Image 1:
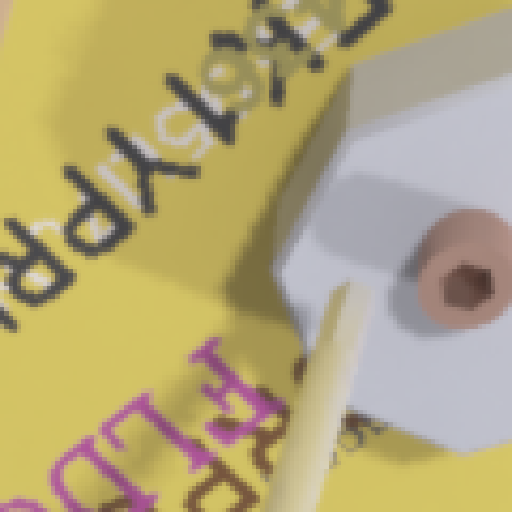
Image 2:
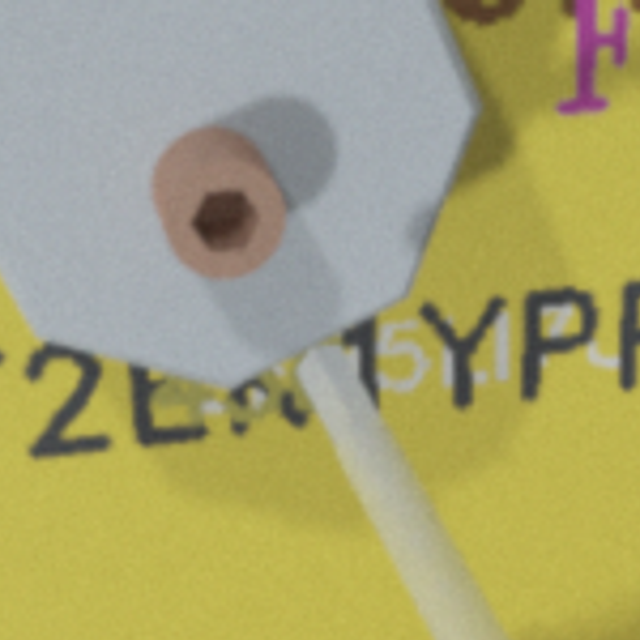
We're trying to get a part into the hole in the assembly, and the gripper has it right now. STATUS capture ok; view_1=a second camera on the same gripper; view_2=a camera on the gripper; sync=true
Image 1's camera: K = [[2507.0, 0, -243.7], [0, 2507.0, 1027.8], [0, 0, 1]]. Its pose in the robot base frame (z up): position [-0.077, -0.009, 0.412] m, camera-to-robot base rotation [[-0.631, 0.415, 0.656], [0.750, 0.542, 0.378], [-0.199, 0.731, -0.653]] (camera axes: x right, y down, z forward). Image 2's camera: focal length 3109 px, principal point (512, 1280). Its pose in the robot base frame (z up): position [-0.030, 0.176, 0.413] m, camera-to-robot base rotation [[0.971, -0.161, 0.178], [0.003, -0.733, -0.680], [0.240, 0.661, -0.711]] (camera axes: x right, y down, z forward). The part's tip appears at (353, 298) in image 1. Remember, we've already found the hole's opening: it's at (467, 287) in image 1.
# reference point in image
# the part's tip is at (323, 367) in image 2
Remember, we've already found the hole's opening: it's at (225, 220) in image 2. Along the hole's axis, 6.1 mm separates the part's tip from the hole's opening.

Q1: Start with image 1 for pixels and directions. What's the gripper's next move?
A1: Tilt the part's tail end 7 degrees right, pivoting on its tip. Twist it 6 degrees counterclockwise, as seen from its tail end. Move the part 9.5 mm right and 2.8 mm away from the camera. Then guide it straight in.

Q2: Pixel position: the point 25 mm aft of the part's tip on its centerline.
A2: (301, 467)

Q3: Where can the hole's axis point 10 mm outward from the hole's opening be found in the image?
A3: (465, 351)

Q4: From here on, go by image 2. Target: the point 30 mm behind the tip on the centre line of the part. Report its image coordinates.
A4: (458, 614)

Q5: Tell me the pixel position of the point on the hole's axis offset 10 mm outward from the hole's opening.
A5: (252, 284)

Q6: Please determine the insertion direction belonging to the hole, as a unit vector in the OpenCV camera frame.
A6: [-0.24, -0.66, 0.71]

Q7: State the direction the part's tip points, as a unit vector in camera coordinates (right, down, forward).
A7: [-0.32, -0.70, 0.63]

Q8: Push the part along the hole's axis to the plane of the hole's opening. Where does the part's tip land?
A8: (306, 328)

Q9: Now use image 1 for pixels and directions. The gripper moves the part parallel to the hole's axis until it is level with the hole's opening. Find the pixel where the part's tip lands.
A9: (356, 260)

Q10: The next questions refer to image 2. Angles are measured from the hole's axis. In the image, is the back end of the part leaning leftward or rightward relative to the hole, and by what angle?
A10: Rightward, 3°

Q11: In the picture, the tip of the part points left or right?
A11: left

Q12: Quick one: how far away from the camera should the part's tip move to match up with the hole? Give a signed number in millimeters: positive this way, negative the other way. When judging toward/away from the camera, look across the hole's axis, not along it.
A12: -9.6

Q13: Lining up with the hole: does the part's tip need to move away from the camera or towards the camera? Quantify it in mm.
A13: towards, 9.6 mm
